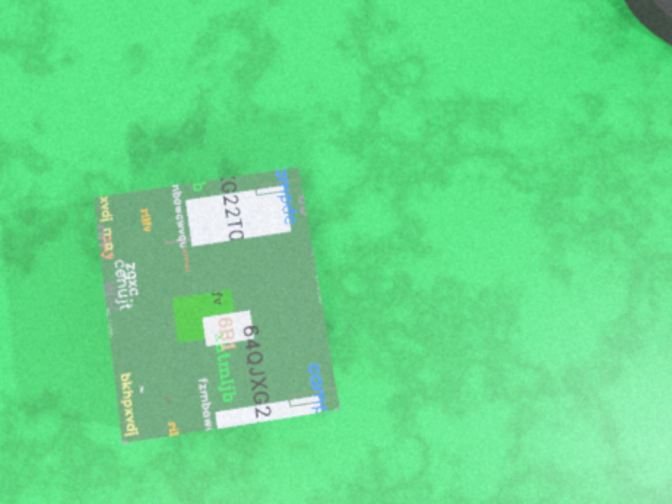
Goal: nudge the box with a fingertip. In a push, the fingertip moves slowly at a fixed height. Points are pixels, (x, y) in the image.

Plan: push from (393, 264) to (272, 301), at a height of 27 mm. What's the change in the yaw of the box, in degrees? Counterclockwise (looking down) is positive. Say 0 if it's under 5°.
0
